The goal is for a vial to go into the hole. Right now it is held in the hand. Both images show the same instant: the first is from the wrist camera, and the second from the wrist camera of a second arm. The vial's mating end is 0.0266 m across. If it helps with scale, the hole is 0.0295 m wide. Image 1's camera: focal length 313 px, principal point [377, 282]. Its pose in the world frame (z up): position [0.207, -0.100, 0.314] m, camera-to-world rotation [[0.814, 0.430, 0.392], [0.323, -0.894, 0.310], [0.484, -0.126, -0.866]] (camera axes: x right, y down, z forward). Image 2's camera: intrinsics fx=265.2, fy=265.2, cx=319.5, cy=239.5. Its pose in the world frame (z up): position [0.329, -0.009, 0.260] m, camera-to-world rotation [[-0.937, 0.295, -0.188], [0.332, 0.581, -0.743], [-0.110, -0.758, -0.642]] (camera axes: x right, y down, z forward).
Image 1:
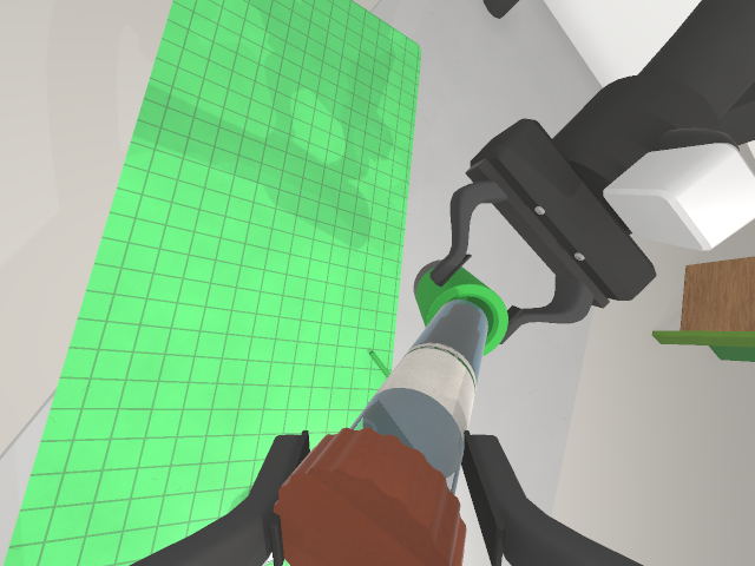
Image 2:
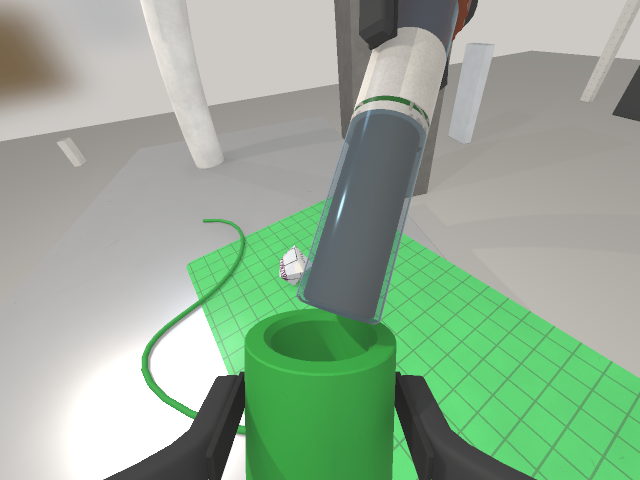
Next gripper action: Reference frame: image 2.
Tilt the vial's tail end 15.8° to the left and 15.0° nearer to the camera, pivoting on its tip. Move the vial 4.7 mm to the left and 2.2 mm nearer to the camera. Then slide it straight in.
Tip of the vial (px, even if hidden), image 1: [461, 323]
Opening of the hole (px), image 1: [467, 323]
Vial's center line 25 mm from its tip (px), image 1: [453, 341]
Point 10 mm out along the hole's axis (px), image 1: [472, 330]
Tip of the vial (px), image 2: [336, 311]
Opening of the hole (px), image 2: [320, 332]
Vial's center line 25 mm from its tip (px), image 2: [358, 234]
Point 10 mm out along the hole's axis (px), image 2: [320, 299]
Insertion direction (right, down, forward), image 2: [-0.01, 1.00, 0.07]
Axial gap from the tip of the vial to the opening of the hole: 5.7 mm
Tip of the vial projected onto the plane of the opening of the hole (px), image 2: [336, 329]
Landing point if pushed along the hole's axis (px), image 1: [458, 320]
